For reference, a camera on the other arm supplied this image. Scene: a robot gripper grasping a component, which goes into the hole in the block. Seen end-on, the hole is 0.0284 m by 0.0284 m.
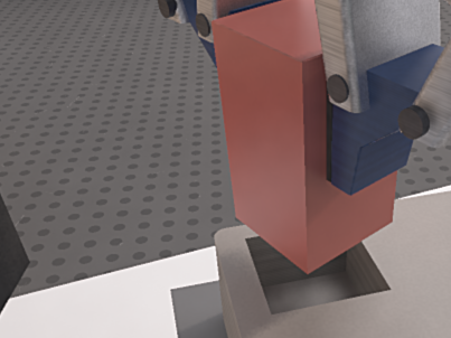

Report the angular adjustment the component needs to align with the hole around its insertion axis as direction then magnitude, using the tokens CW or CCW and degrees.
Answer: CW 24
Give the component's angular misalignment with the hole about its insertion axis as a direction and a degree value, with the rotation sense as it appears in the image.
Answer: anticlockwise 24 deg
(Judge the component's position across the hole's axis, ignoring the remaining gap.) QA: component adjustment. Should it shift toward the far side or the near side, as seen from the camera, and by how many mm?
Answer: Near side, 1.4 mm
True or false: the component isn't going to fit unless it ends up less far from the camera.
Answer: True
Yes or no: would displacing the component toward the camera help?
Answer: Yes
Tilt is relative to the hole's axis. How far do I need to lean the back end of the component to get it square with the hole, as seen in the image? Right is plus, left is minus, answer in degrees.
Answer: 2°
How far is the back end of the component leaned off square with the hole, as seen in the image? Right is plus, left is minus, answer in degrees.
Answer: -2°
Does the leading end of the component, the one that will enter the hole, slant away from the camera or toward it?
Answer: away
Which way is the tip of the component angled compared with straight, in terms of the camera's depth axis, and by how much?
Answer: Away from the camera, 3°
